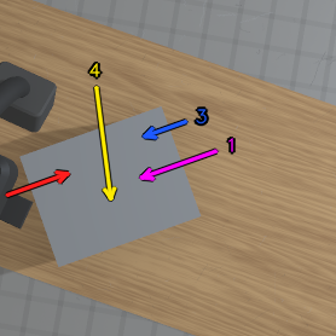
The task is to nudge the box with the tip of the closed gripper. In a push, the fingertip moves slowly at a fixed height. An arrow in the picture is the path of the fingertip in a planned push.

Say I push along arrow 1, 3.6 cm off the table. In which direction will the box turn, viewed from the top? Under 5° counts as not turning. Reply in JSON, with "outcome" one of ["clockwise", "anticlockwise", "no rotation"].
{"outcome": "no rotation"}
